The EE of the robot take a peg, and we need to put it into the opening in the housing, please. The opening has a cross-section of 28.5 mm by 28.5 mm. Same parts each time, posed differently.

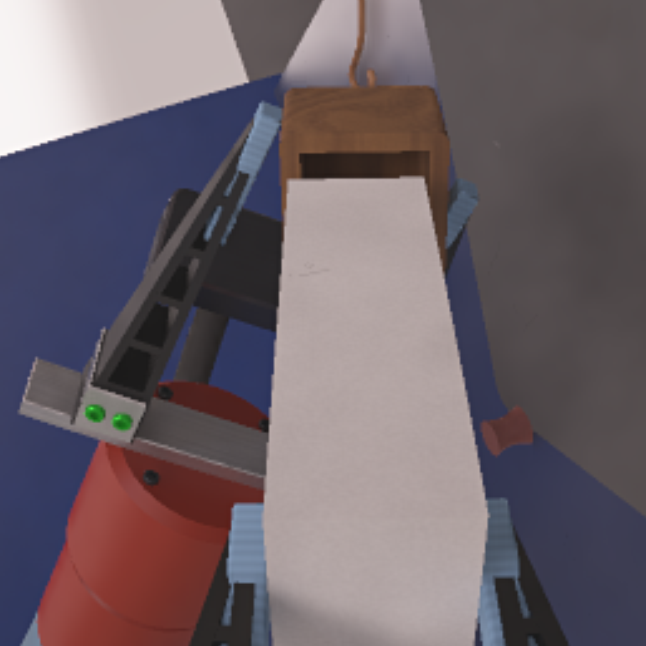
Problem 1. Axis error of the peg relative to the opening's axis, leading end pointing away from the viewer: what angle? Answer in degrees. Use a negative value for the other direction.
0

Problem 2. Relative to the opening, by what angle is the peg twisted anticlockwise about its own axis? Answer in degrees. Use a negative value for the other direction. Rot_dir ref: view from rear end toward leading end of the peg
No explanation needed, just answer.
0

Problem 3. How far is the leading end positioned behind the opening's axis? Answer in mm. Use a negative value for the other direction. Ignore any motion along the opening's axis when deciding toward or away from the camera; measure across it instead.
0.8

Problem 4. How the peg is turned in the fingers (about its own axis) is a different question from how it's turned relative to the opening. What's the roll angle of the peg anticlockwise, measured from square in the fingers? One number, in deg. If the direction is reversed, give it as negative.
0

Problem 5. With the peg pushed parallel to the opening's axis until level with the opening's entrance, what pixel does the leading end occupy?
(355, 214)

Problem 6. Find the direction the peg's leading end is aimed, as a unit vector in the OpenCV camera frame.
[0.01, -0.47, 0.88]

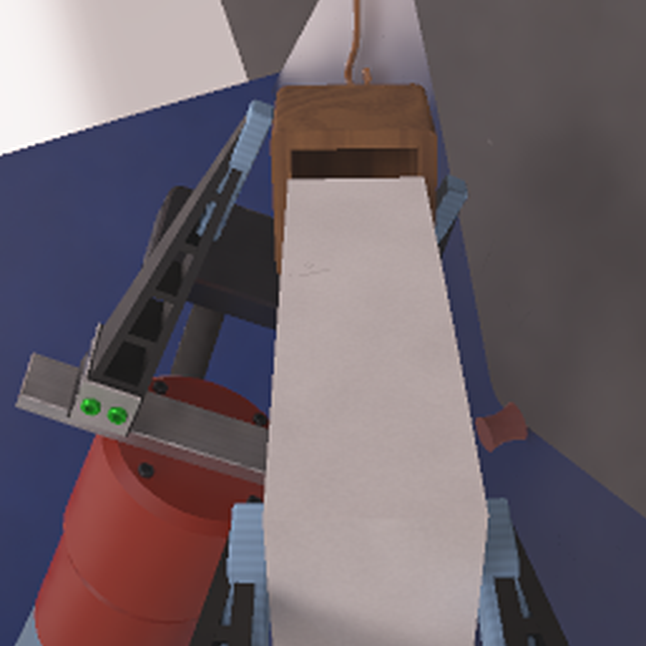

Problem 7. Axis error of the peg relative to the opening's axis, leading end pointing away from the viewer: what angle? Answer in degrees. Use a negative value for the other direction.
0

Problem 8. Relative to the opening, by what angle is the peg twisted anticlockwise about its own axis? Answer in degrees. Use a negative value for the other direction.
0

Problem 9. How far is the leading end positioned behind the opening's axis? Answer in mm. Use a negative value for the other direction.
0.0

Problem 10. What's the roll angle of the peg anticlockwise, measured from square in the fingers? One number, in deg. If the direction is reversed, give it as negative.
0

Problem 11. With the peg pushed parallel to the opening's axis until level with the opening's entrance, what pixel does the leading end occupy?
(354, 206)

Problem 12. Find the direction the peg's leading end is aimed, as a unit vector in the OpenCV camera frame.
[0.01, -0.47, 0.88]

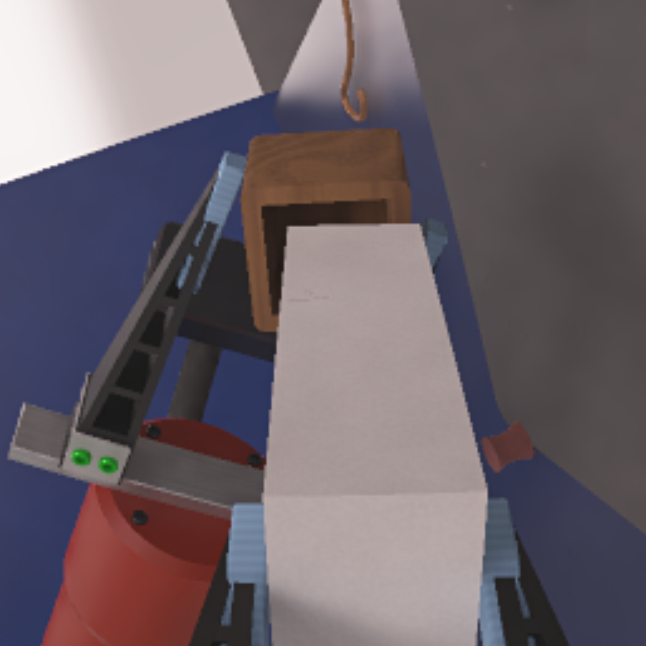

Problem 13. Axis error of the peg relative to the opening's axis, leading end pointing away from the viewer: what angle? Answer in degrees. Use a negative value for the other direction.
8

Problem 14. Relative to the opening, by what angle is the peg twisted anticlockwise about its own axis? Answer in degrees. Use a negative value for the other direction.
-2

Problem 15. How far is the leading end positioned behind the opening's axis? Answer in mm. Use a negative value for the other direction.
2.2

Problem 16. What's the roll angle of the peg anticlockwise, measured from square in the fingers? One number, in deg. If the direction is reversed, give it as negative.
0

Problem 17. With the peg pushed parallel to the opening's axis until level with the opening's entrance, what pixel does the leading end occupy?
(353, 267)

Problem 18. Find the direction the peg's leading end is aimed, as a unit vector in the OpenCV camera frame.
[0.00, -0.34, 0.94]
